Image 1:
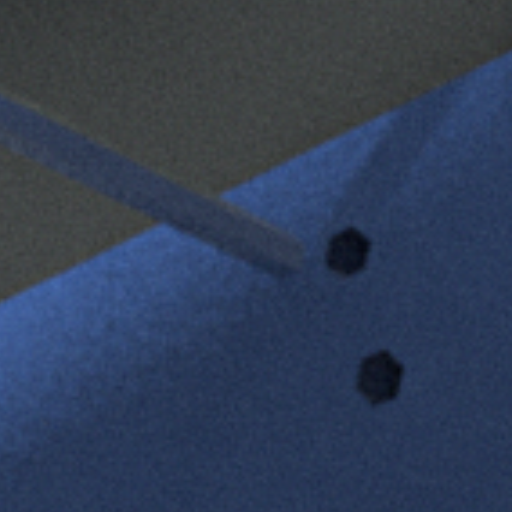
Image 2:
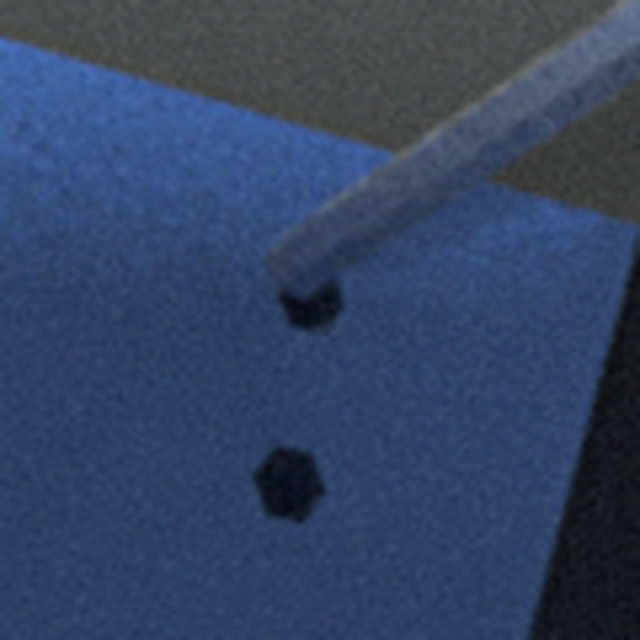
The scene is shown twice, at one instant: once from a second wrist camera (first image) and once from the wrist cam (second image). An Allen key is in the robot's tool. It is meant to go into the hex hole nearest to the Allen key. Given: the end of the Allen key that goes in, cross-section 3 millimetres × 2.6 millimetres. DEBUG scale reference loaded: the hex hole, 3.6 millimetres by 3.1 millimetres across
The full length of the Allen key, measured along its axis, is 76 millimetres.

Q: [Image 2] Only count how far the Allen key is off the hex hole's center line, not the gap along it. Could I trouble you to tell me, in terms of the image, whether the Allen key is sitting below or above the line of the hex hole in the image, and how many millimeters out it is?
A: Above, 2 mm
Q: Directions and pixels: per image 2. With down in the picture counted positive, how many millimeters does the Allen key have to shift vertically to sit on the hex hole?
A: 2 mm
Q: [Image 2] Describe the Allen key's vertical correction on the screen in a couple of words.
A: Move it down
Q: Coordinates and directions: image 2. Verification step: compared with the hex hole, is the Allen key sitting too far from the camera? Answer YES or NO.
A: NO
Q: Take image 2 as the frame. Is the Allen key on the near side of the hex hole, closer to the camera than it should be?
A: Yes
